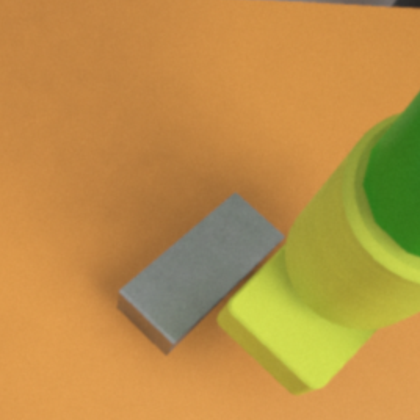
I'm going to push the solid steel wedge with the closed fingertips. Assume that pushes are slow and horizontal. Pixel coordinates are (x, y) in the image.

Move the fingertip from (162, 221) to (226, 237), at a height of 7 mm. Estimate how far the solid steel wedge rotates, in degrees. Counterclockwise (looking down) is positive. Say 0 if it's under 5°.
-24
